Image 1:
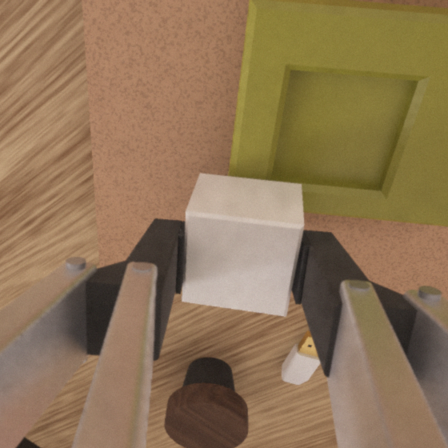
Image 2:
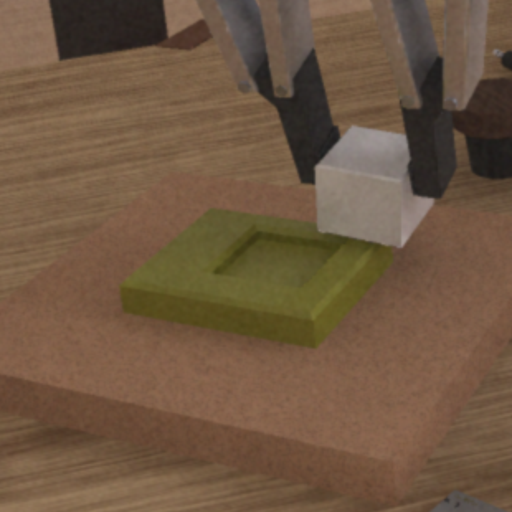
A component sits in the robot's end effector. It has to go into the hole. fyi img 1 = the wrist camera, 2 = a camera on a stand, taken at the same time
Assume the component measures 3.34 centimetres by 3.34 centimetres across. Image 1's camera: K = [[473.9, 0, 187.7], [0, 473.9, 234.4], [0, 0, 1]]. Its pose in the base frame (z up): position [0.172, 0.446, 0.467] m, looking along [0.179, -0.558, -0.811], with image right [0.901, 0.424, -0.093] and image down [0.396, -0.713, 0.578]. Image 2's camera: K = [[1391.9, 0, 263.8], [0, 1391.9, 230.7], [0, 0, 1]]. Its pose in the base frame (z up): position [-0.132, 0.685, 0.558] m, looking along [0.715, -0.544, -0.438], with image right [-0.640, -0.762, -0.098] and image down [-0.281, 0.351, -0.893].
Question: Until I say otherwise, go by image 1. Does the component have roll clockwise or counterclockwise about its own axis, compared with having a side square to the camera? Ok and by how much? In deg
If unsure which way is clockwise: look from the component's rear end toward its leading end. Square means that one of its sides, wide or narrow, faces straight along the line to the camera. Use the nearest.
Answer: Counterclockwise, 1°
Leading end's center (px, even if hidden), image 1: (245, 221)
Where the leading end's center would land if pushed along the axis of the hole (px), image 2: (376, 224)
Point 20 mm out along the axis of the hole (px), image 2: (271, 205)
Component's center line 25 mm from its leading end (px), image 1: (239, 260)
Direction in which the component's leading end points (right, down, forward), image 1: [0.17, -0.51, 0.84]
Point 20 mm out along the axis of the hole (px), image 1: (351, 166)

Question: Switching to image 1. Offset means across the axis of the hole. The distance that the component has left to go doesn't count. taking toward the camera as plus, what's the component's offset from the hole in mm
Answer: -23 mm

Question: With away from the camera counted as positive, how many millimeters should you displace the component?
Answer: -23 mm

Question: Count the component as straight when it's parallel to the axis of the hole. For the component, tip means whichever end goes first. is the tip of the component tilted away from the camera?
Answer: yes

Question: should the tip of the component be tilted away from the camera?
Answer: no
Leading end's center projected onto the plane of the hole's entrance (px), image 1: (244, 217)

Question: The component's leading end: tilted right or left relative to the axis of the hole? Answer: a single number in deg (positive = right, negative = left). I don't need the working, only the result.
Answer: +3
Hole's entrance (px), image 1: (339, 137)
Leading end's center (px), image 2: (376, 218)

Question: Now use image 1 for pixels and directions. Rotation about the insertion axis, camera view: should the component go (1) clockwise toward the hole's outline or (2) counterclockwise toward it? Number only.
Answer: 1

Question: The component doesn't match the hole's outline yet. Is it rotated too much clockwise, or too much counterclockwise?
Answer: It's rotated too much counterclockwise.
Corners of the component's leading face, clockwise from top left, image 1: (203, 174), (297, 185), (283, 263), (198, 252)

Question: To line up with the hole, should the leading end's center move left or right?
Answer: Right

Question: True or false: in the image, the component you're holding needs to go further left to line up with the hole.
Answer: False
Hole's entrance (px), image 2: (277, 254)
